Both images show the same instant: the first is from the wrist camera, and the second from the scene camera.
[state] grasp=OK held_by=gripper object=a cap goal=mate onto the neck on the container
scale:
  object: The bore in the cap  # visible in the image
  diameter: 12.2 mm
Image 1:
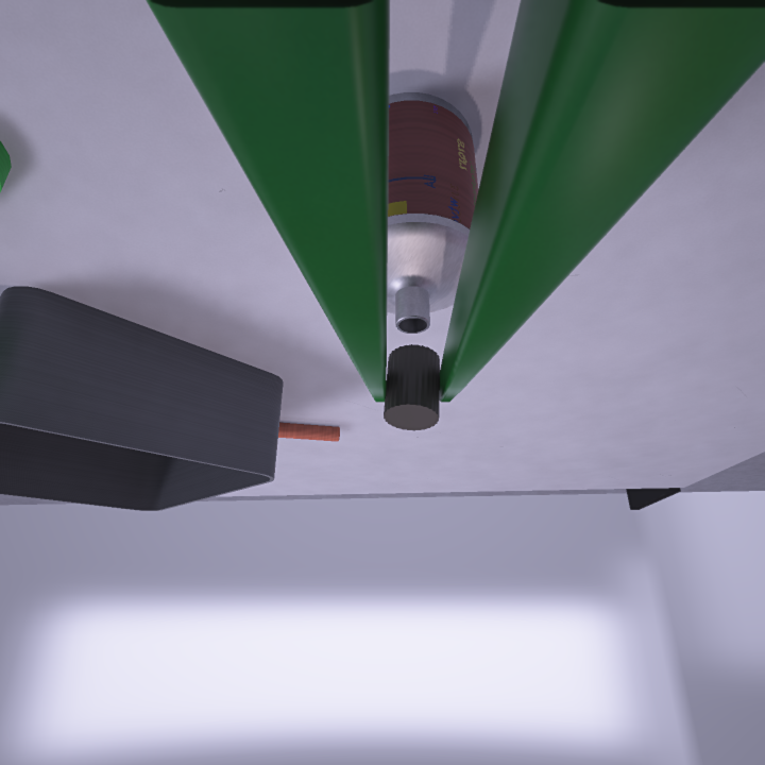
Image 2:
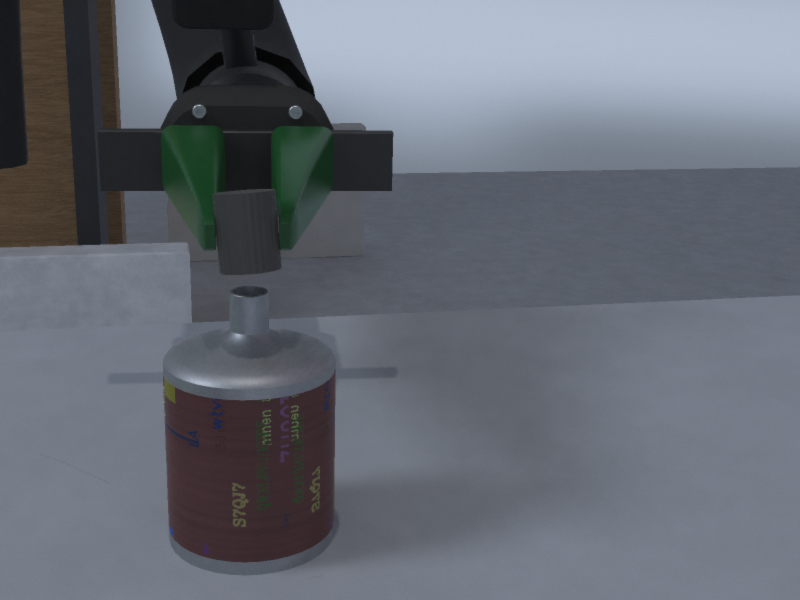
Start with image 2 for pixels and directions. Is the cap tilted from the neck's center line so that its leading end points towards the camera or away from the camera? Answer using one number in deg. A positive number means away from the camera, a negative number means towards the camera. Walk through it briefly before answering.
If it were straight, the cap would be seen about 75° from end-on
It's seen about 83° from end-on
Its back end leans 83 - 75 = 8° away from the camera, so its leading end points towards the camera
Final answer: -8

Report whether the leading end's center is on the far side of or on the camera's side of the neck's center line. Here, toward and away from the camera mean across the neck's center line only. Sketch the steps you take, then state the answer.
Image 2: leading end at [250, 270], neck at [248, 291]
Image 1: leading end at [414, 359], neck at [412, 325]
Let g be the gap along the axis, d the offset away from image 2's camera, and s the offset to the right in image 2
s ≈ 0.6 mm
In image 2 it looks 5.4 mm out along the axis: 0.96 g + 0.28 d = 5.4
In image 1 it looks 10.7 mm out along the axis: 0.86 g - 0.51 d + 0.03 s = 10.7
Solving: g = 7.9 mm, d = -7.7 mm
Final answer: camera's side

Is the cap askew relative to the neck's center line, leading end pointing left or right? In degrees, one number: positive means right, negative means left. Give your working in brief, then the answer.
Leading end at [250, 270]
20 mm back along its center line: [244, 194]
If it were straight, that would be at [249, 195]
The difference has a component of 5.7 px left
At about 3.91 px/mm, that's 5.7 / 3.91 = 1.5 mm
Its back end leans asin(1.5 / 20) = 4° that way, so its leading end points right
Final answer: 4
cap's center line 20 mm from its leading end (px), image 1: [411, 416]
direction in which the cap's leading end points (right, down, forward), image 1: [0.07, -0.85, 0.53]
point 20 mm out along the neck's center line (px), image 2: [247, 218]
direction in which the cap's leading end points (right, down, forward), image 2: [0.07, 0.98, 0.16]
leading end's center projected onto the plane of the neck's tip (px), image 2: [251, 299]
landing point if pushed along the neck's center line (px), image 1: [413, 337]

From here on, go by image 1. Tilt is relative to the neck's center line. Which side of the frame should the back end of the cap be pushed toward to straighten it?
Right

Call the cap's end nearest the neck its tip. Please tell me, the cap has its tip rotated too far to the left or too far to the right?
Too far to the right.
